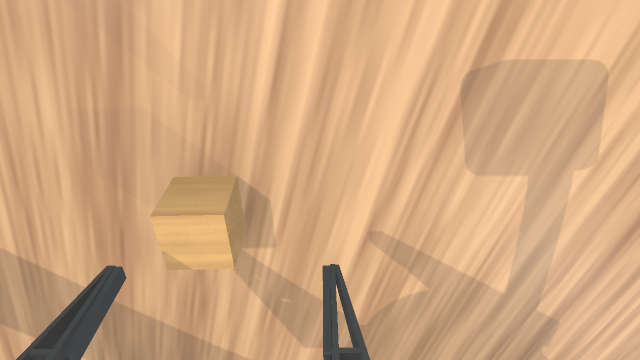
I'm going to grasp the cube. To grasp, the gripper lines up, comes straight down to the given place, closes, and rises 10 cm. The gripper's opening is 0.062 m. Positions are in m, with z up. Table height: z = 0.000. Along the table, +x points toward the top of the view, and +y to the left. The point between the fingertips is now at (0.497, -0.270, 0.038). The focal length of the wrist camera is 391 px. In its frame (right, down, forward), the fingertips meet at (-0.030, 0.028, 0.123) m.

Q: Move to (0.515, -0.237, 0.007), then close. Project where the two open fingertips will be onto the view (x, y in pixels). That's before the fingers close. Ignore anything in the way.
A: (56, 170) and (230, 169)

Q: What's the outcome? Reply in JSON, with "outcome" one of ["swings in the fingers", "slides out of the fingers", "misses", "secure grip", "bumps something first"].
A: {"outcome": "misses"}
